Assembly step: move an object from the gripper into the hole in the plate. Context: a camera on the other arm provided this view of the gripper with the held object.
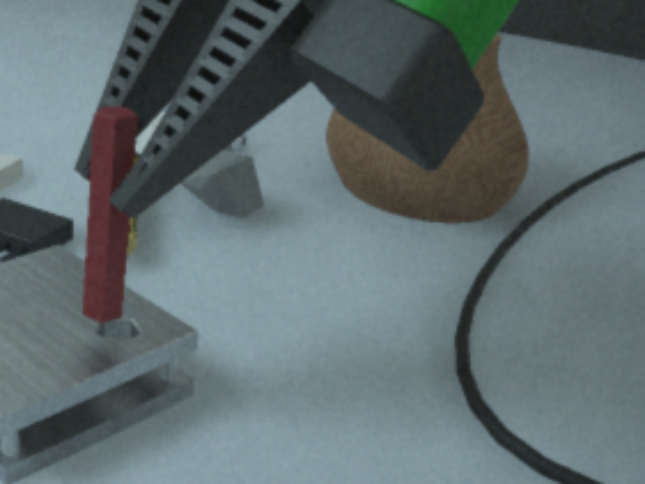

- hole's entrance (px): [118, 328]
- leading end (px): [102, 314]
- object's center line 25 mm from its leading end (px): [107, 235]
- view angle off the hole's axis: 58°
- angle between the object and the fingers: 35°
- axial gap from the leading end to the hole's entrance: 7.5 mm
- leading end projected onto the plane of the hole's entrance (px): [101, 335]

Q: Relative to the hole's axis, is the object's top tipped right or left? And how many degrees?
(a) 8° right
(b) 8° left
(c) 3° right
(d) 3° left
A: c

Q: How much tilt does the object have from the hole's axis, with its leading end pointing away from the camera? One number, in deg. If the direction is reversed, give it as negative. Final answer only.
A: -1

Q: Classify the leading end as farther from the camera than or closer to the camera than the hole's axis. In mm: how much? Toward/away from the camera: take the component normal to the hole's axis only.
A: 4.0 mm closer
